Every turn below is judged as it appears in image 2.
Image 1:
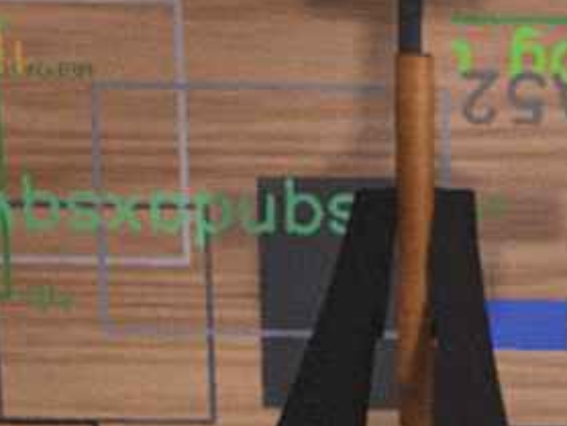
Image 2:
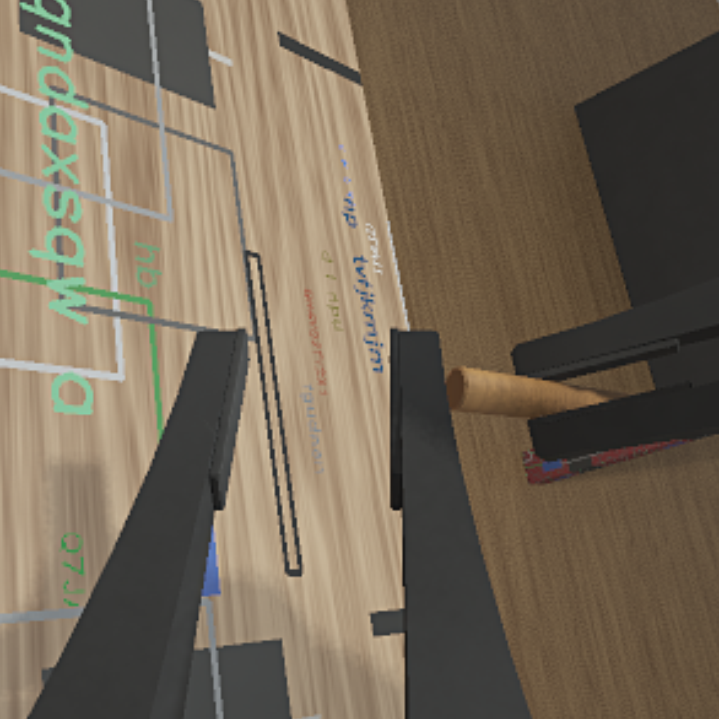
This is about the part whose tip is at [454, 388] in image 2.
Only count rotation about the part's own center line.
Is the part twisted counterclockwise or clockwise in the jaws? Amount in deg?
Clockwise, 29.1°
